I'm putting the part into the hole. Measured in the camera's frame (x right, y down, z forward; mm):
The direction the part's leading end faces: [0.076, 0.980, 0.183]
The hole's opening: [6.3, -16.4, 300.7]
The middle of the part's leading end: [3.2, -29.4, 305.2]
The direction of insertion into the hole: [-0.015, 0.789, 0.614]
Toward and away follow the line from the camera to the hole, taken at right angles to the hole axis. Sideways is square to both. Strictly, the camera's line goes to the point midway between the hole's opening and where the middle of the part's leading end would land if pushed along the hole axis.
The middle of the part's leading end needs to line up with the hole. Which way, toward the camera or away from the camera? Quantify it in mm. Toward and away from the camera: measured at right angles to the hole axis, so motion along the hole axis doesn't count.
11.5 mm toward
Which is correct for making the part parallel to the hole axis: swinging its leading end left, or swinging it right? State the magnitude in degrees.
6° left
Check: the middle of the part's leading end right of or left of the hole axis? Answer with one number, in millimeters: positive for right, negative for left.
-3.5
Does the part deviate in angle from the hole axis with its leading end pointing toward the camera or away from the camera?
Toward
